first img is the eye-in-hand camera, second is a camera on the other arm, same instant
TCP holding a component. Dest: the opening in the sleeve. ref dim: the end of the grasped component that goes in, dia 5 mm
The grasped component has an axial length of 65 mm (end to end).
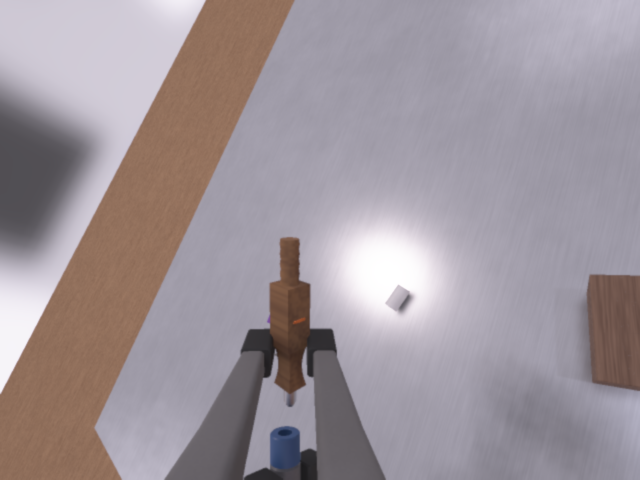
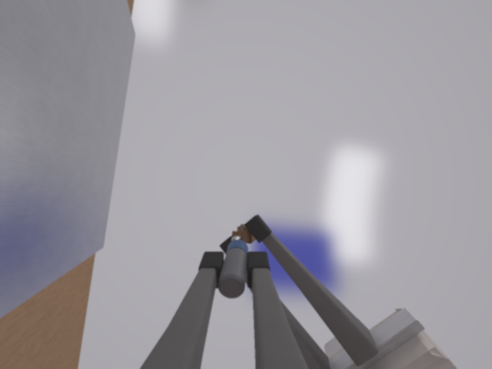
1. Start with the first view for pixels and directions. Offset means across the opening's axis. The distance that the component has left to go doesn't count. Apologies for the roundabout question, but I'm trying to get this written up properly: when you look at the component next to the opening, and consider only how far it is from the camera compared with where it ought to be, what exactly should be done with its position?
Move it closer to the camera
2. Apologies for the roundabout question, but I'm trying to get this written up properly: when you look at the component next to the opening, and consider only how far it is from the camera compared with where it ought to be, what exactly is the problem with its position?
It's too far from the camera
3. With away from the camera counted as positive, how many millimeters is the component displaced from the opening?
2.1 mm
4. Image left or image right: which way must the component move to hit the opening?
Image left
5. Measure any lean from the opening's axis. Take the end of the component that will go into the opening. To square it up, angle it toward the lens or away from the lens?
Toward the lens
